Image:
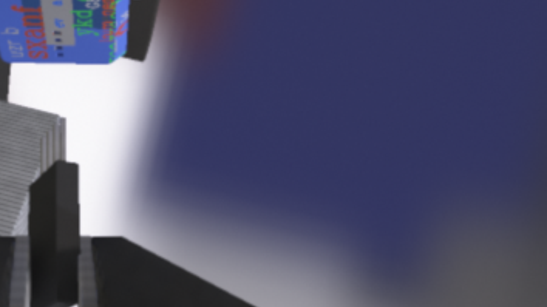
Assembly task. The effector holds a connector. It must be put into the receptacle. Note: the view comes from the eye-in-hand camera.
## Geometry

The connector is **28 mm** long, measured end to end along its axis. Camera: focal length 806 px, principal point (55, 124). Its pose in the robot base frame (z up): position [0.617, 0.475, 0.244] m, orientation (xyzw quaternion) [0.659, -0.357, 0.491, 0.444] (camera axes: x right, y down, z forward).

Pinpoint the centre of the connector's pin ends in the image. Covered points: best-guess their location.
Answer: (52, 127)

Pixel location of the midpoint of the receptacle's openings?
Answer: (58, 44)

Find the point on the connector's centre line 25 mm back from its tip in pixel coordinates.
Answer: (53, 290)

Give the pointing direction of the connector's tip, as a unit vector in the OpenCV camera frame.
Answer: [0.00, -0.91, 0.42]

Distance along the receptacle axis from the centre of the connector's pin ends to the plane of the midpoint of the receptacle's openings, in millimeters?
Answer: 15 mm

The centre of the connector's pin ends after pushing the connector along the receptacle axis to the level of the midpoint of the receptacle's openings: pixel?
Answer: (57, 40)

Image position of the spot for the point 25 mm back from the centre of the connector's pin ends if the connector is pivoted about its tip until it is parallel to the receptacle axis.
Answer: (44, 292)

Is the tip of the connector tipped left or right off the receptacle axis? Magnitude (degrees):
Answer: left, 3°

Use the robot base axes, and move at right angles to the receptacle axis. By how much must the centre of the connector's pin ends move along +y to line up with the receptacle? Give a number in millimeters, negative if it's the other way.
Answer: -1

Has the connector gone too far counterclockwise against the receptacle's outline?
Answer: No

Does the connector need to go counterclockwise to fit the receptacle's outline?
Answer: Yes

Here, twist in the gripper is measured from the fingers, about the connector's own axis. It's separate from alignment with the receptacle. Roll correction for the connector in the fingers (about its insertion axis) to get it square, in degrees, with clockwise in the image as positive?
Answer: -22°

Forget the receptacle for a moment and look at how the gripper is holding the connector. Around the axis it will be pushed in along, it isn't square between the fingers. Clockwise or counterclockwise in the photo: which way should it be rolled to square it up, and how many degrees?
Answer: counterclockwise, 22 degrees

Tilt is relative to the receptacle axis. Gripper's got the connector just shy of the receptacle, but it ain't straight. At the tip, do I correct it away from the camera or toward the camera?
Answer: Toward

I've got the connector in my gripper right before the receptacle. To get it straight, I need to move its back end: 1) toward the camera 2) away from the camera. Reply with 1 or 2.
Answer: 2

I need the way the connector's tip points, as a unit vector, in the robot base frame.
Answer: [0.96, -0.08, -0.27]

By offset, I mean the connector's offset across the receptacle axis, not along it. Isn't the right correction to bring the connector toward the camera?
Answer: No

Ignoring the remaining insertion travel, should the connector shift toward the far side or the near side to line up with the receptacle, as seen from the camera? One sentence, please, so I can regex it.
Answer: It should shift toward the far side.

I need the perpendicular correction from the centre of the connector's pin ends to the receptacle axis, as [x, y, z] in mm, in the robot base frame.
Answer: [0.0, -1.5, 0.1]

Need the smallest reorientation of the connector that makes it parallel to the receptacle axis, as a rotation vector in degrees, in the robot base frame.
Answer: [1, -3, 3]

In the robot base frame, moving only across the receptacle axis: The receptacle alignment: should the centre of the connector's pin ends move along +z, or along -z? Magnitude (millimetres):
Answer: 0 mm
